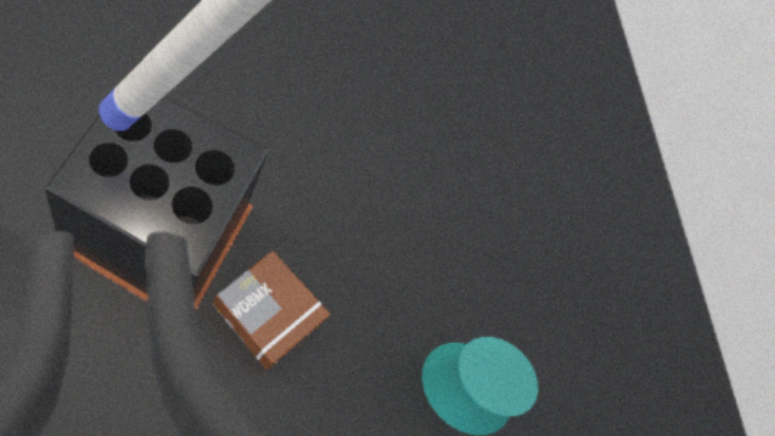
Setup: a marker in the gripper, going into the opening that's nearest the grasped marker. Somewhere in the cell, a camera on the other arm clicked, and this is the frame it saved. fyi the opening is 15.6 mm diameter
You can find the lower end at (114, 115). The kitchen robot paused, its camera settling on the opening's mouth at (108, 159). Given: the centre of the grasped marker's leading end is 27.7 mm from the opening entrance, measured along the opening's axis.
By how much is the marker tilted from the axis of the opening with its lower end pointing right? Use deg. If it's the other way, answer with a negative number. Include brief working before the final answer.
Lower end at (114, 115)
50 mm back along its center line: (193, 40)
If it were straight, that would be at (111, 28)
The difference has a component of 82.9 px right
At about 3.3 px/mm, that's 82.9 / 3.3 = 25.1 mm
Its back end leans asin(25.1 / 50) = 30° that way, so its lower end points left
=> -30
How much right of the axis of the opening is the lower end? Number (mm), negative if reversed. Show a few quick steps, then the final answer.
Lower end at (114, 115), opening at (108, 159)
Gap along the axis ≈ 27.7 mm
Pushed straight in, it lands at (115, 151)
Its miss has a component of 7.5 px right
Scale that way ≈ 2.51 px/mm
Offset = 7.5 / 2.51 = 3.0 mm
=> 3.0
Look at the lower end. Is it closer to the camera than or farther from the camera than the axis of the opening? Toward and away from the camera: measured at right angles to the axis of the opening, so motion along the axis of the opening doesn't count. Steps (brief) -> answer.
Lower end at (114, 115), opening at (108, 159)
Gap along the axis ≈ 27.7 mm
Pushed straight in, it lands at (115, 151)
Its miss has a component of 7.8 px farther from the camera
Scale that way ≈ 2.22 px/mm
Offset = 7.8 / 2.22 = 3.5 mm
=> farther
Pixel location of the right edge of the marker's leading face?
(127, 118)
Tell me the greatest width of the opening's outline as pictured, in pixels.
39
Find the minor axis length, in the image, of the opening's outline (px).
35
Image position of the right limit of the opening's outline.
(128, 158)
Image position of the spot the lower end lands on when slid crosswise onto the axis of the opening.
(106, 124)
